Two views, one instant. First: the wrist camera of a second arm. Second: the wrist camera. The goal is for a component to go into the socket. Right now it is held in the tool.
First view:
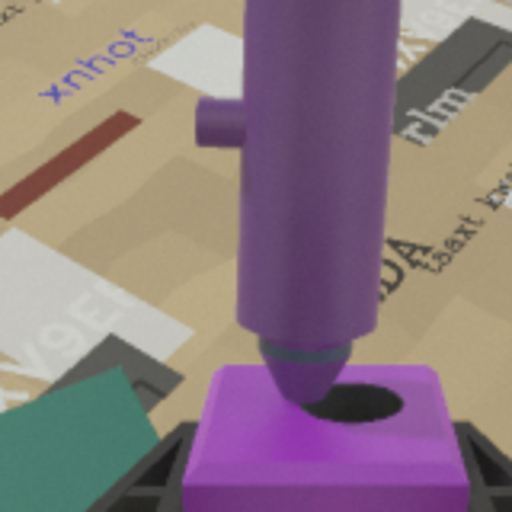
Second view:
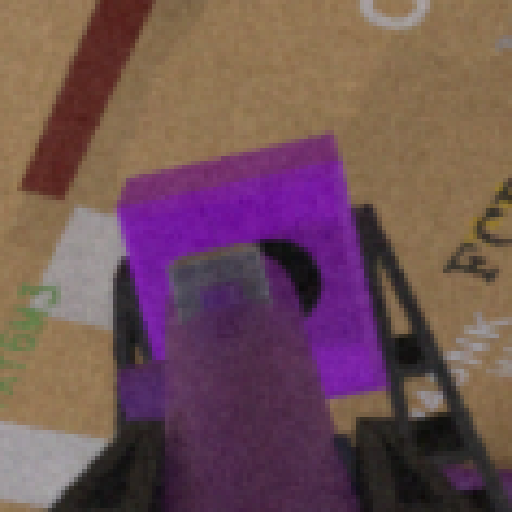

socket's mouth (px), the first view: x=351, y=401
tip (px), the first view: x=302, y=394
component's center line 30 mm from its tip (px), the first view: x=318, y=85
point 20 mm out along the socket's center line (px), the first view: x=353, y=201
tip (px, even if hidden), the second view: x=229, y=289
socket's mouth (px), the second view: x=274, y=284
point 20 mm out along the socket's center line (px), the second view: x=277, y=347
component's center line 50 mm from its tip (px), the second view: x=256, y=491
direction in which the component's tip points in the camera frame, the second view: [-0.03, -0.30, 0.95]
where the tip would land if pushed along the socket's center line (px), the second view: x=229, y=287
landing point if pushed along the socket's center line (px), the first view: x=302, y=399
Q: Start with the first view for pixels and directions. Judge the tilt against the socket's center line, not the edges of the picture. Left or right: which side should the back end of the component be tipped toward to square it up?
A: Left
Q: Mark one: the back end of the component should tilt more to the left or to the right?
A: left
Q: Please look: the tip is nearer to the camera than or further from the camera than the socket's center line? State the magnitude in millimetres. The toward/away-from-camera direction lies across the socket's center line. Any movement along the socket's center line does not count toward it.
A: further, 0.7 mm
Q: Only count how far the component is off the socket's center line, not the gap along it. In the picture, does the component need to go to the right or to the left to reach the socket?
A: It needs to go to the right.
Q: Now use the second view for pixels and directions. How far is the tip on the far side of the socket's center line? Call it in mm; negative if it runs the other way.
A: 0.4
